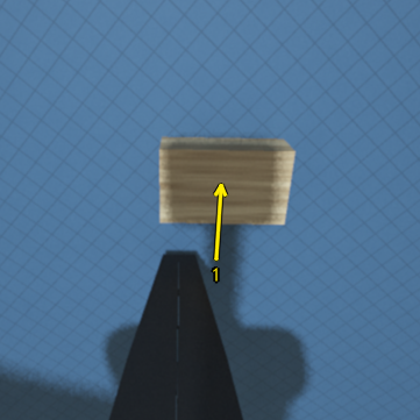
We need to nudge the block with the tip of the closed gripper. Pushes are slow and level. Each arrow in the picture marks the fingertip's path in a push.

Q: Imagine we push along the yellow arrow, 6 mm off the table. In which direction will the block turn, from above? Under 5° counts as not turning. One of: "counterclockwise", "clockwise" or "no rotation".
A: no rotation
